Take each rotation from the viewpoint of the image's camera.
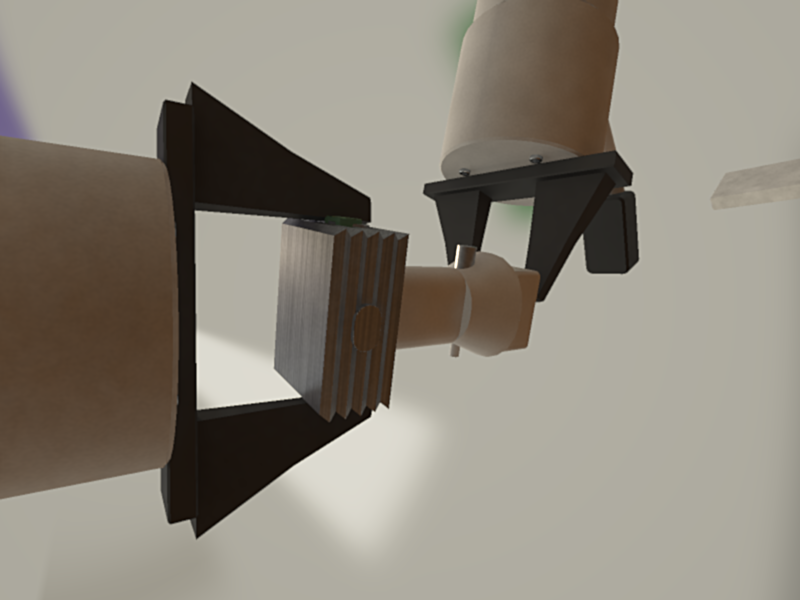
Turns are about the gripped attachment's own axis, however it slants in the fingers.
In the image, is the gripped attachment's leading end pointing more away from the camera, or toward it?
Away
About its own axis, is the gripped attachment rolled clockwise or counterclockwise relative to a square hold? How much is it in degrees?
12.4° clockwise
